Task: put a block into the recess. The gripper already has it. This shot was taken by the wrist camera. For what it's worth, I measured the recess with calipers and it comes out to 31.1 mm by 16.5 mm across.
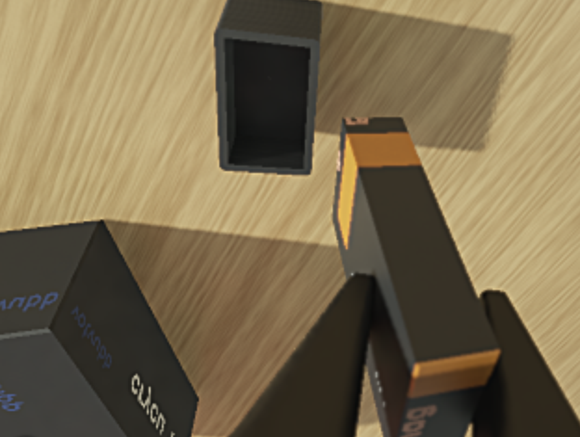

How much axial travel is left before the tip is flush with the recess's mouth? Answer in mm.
12.5 mm
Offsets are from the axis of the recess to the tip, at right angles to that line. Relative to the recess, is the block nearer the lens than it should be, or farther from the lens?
Farther
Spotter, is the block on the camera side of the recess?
No
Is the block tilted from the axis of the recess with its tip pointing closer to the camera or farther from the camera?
Closer
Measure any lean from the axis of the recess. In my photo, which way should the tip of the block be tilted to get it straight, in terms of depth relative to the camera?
Away from the camera
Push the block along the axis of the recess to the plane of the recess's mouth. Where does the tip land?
(363, 135)
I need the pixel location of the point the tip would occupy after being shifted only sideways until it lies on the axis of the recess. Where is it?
(261, 142)
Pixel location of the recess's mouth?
(267, 109)
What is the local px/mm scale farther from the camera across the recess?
4.0
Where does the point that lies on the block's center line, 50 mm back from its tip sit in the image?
(429, 372)
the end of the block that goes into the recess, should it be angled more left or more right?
right
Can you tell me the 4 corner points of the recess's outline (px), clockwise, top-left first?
(224, 37), (310, 47), (303, 169), (227, 164)
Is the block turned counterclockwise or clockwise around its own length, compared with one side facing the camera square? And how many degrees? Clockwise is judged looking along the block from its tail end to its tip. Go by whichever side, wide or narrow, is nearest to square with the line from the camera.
Clockwise, 19°
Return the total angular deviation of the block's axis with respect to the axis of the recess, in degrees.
10°
